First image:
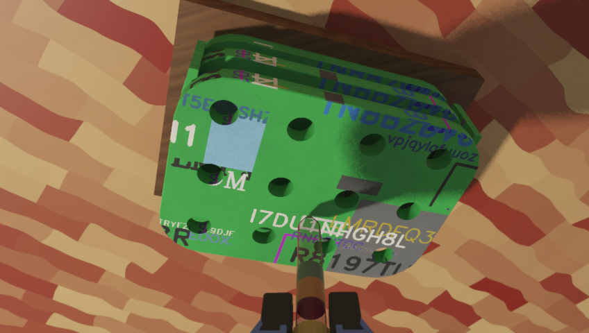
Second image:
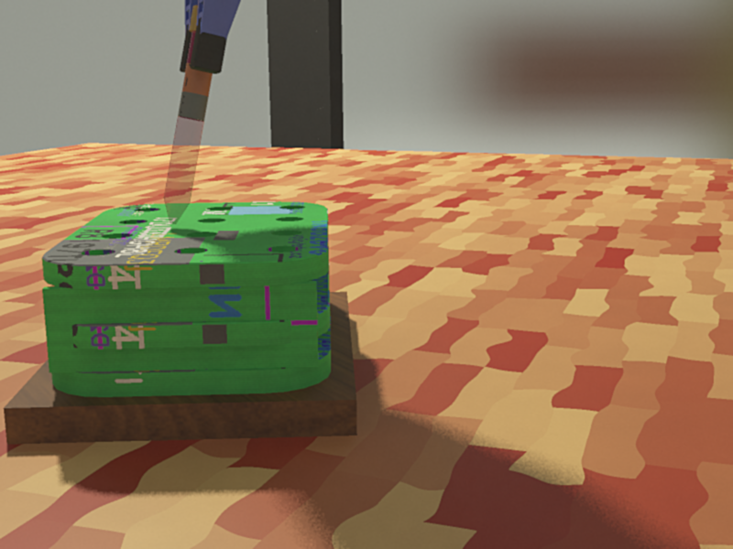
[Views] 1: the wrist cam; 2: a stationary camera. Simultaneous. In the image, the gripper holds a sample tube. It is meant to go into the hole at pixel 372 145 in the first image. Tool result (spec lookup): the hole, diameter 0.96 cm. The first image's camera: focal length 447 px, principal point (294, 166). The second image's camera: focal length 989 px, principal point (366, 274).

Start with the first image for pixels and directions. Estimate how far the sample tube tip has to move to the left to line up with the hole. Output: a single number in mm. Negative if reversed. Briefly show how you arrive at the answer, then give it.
Tip at (308, 217), hole at (372, 145)
Gap along the axis ≈ 1.6 mm
Pushed straight in, it lands at (308, 214)
Its miss has a component of 76.5 px to the left
Scale that way ≈ 2.68 px/mm
Offset = 76.5 / 2.68 = 28.5 mm
So: -28.5
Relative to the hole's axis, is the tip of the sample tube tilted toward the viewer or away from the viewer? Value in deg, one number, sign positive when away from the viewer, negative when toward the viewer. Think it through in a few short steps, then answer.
If it were straight, the sample tube would be seen about 44° from end-on
It's seen about 30° from end-on
Its back end leans 44 - 30 = 14° toward the viewer, so its tip points away from the viewer
So: 14
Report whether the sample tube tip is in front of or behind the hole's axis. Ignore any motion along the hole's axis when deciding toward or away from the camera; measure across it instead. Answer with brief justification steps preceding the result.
The first image: tip at (308, 217), hole at (372, 145)
The second image: tip at (172, 223), hole at (286, 232)
Let g be the gap along the axis, d the offset away from the first image's camera, and s the offset to the right in the first image
s ≈ -28.5 mm
In the first image it looks 19.0 mm out along the axis: 0.6 g + 0.79 d + 0.12 s = 19.0
In the second image it looks 4.0 mm out along the axis: 0.98 g - 0.08 d - 0.16 s = 4.0
Solving: g = 1.6 mm, d = 27.1 mm
So: Behind
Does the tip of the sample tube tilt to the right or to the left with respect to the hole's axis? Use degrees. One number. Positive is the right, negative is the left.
1
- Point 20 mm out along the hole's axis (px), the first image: (384, 180)
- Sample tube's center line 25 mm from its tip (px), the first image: (309, 254)
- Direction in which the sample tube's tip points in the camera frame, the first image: [0.02, -0.40, 0.91]
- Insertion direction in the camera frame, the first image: [-0.05, -0.60, 0.80]
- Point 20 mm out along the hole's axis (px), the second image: (284, 169)
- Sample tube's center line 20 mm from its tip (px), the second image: (183, 162)
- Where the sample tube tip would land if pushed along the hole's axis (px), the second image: (173, 228)
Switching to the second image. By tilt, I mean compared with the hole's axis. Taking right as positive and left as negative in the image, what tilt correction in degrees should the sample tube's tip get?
12°
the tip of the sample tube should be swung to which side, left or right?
right
